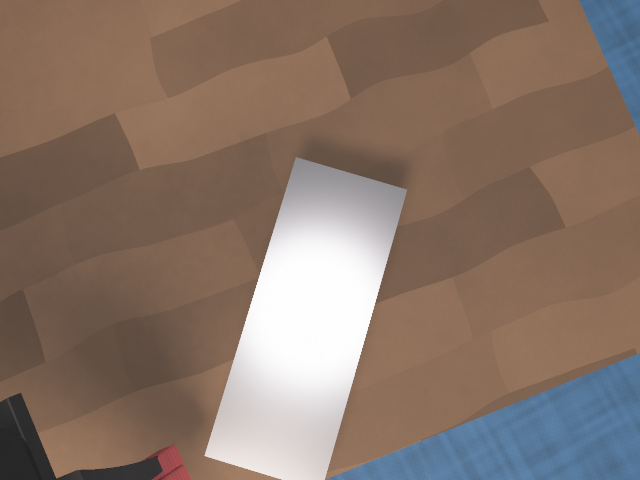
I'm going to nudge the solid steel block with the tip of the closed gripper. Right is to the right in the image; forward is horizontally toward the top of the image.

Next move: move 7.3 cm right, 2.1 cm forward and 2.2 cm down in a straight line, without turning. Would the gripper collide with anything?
Yes
